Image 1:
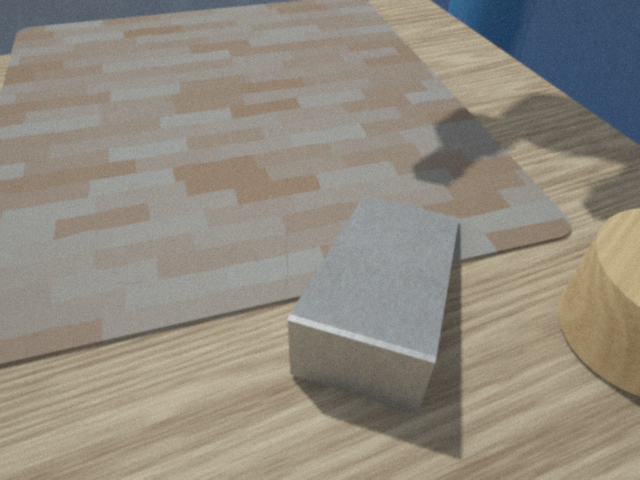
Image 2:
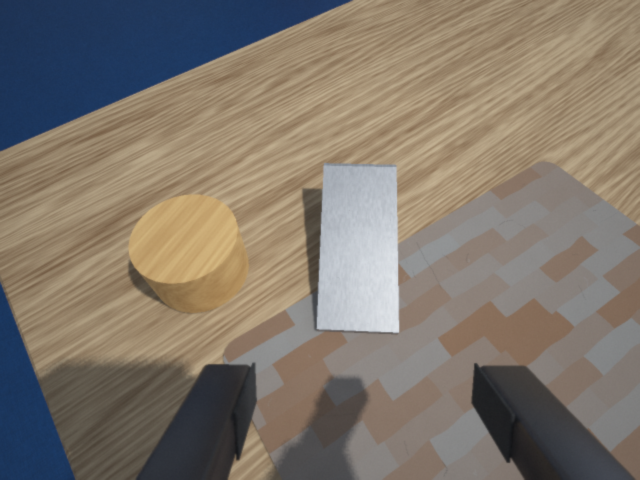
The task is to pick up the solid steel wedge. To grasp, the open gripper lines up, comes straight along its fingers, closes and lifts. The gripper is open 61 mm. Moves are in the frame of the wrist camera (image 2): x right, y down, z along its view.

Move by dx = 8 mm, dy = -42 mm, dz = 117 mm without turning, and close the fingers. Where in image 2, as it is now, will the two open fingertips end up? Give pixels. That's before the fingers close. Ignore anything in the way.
(303, 237) and (408, 237)

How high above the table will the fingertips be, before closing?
10 mm

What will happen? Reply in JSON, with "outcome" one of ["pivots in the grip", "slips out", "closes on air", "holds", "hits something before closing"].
{"outcome": "holds"}

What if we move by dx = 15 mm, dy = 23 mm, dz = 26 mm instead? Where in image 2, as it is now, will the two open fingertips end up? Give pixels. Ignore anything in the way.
(309, 420) and (485, 421)

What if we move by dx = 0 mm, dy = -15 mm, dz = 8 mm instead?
(260, 324) and (462, 324)
